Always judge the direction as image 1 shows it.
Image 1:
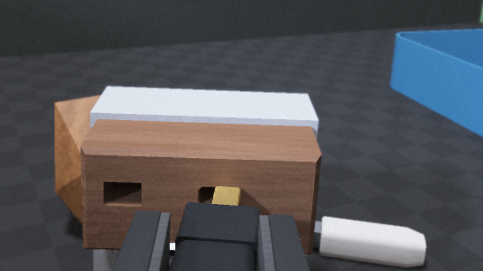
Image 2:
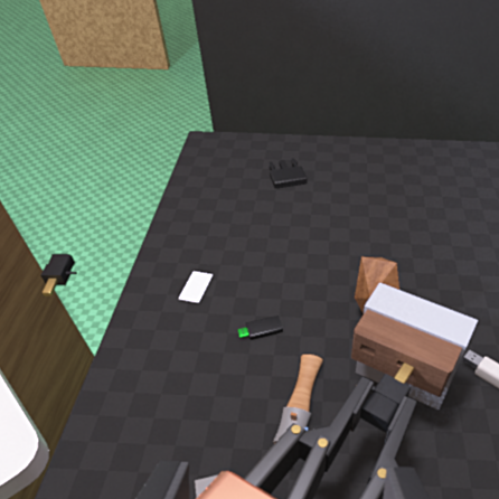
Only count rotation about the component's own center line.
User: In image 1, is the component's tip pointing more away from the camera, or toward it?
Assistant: away
